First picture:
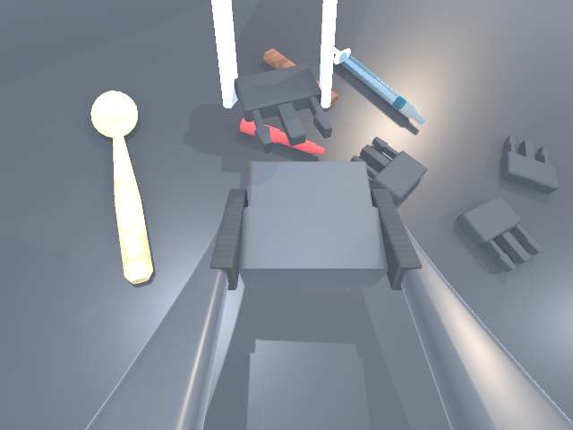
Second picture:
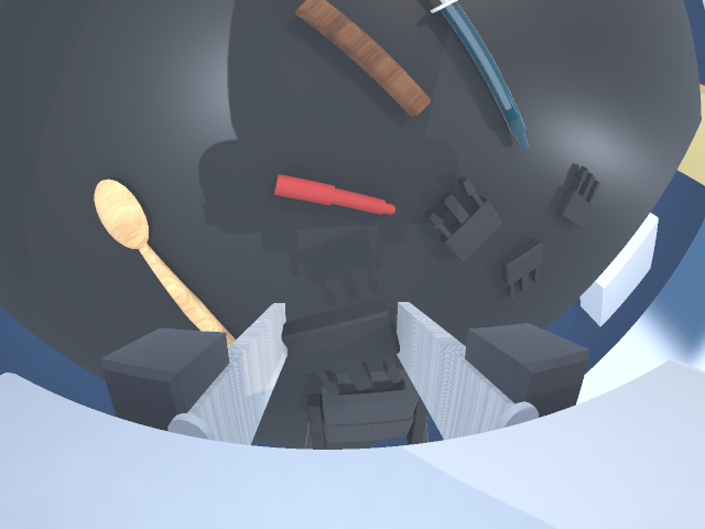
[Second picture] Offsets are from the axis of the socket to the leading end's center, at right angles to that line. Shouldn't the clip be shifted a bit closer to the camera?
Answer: No
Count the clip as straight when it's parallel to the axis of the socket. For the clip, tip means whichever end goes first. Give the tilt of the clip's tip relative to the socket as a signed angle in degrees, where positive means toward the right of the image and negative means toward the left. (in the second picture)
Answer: +17°
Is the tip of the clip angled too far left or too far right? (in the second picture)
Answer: Too far right
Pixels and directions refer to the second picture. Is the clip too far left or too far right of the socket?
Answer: left
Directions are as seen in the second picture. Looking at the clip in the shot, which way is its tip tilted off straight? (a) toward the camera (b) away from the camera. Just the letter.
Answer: b
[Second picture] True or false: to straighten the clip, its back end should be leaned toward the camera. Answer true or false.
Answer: false
